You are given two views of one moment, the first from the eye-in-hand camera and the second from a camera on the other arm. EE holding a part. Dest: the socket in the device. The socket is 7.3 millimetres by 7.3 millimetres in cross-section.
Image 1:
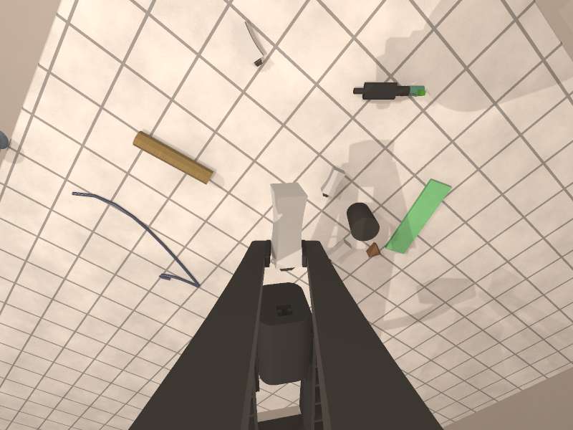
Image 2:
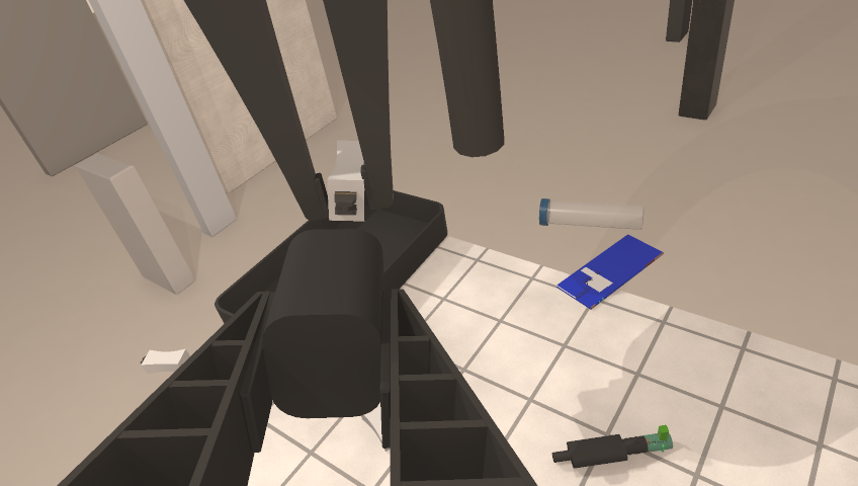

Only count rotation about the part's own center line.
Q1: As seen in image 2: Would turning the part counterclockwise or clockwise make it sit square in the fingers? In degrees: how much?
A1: 12° counterclockwise
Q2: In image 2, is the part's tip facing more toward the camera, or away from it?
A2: Toward
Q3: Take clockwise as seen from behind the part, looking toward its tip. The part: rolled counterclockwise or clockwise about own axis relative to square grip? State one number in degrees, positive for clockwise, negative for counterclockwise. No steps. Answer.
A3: -12
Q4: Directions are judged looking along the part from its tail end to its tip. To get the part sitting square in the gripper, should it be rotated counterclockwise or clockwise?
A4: Clockwise
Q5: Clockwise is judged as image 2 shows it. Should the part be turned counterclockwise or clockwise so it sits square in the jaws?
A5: Counterclockwise
